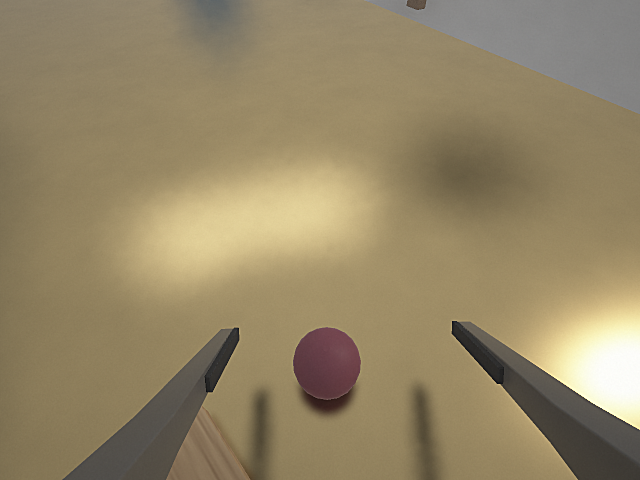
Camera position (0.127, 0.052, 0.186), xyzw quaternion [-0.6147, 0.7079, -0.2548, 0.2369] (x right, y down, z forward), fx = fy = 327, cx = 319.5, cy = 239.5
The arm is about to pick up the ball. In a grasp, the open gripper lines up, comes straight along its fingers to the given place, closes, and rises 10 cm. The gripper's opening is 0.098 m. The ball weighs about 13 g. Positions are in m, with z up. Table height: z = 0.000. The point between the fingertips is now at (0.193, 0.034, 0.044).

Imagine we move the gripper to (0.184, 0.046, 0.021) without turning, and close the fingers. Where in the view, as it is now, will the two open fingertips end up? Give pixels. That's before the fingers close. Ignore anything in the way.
(226, 372) and (423, 367)

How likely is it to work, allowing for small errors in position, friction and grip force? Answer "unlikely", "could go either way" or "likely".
could go either way
